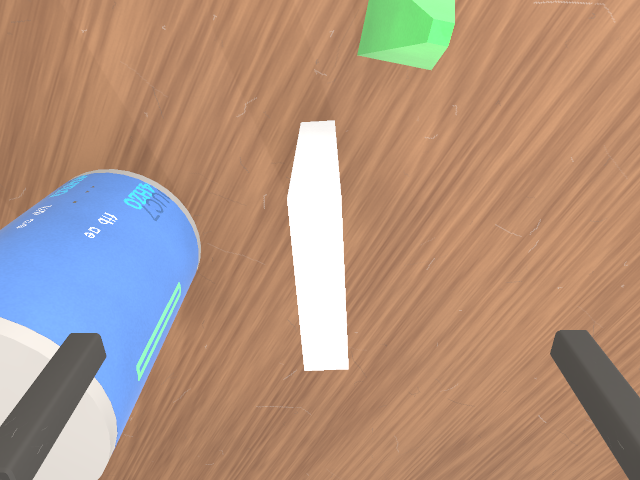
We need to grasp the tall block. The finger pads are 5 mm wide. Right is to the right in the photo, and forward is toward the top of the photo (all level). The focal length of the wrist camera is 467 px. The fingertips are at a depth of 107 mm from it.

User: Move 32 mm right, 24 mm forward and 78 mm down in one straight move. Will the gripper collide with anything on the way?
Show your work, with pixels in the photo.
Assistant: Path of the gripper's tip: [326, 343] to [417, 144]
Height above the table: 116 mm to 38 mm
Nothing is in the way.
Answer: No

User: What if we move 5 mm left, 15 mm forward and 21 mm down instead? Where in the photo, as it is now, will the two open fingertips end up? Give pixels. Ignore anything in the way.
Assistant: [106, 245] and [510, 242]

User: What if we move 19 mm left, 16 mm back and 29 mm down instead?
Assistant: [92, 323] and [432, 321]

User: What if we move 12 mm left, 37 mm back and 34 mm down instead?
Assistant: [134, 363] and [444, 361]
